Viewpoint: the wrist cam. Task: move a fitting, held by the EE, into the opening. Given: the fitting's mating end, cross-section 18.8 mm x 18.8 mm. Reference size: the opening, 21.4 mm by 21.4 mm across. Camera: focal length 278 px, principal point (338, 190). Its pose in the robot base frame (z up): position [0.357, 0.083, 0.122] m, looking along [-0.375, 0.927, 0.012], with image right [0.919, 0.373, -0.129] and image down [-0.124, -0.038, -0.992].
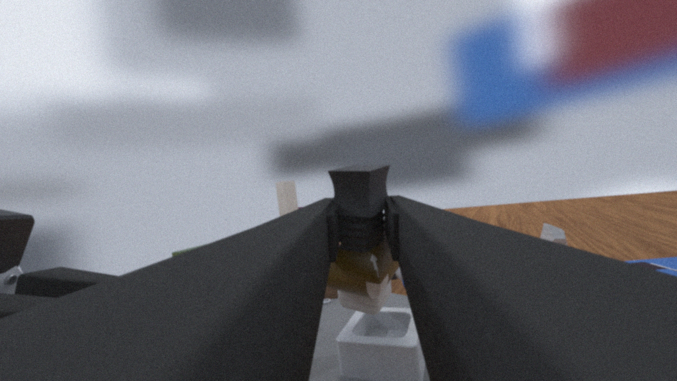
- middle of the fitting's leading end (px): (365, 300)
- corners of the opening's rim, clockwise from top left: (365, 310), (411, 312), (404, 338), (350, 334)
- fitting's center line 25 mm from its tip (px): (363, 246)
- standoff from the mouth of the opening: 8.9 mm
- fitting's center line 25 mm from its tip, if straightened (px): (358, 243)
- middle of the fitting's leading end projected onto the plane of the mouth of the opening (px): (368, 321)
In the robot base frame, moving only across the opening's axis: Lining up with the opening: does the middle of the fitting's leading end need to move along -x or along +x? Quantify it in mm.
6.7 mm +x
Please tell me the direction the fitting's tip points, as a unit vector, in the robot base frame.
[-0.14, 0.14, -0.98]
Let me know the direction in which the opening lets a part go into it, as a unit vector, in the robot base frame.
[0.00, 0.00, -1.00]
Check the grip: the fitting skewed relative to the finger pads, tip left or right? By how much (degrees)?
0.0 degrees
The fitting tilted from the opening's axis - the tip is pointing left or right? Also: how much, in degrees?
5.1 degrees left
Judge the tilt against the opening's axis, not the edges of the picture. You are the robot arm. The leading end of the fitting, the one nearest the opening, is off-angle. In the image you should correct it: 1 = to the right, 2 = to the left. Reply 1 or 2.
1
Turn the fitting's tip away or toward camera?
toward
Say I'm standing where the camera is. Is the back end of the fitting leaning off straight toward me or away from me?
Toward
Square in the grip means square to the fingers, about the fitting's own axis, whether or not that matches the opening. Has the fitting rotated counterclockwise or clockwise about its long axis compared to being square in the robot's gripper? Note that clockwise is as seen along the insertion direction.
clockwise
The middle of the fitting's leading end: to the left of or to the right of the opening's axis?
left
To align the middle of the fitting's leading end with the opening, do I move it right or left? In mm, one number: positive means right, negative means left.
6.0
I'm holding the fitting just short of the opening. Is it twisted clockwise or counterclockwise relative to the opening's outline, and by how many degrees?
Clockwise, 6.9 degrees.
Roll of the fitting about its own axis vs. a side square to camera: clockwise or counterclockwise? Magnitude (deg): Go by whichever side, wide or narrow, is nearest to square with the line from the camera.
23.8 degrees clockwise
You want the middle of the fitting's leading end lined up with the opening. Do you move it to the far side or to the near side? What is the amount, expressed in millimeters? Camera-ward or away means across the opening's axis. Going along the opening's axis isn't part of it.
3.1 mm to the near side
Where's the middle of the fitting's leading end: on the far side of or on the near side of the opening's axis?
far side
